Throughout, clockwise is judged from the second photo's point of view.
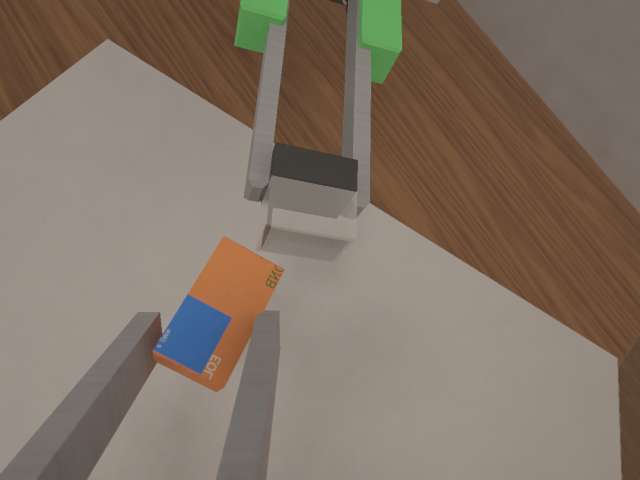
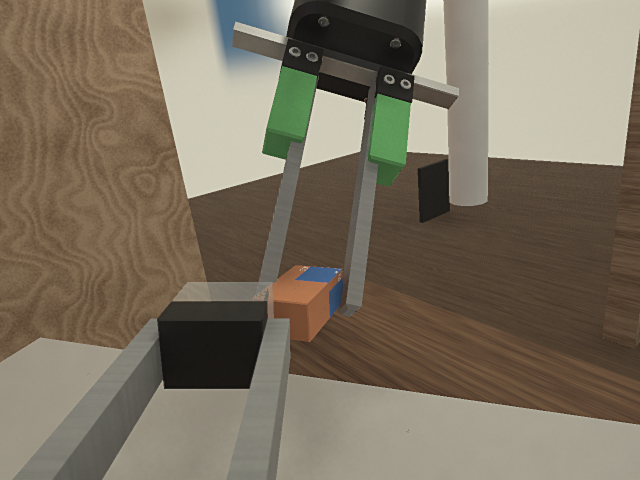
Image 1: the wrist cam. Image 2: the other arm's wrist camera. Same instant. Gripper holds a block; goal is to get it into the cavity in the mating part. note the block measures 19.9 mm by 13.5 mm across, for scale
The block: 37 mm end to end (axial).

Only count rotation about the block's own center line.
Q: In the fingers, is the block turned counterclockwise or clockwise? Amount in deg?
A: 19 degrees counterclockwise
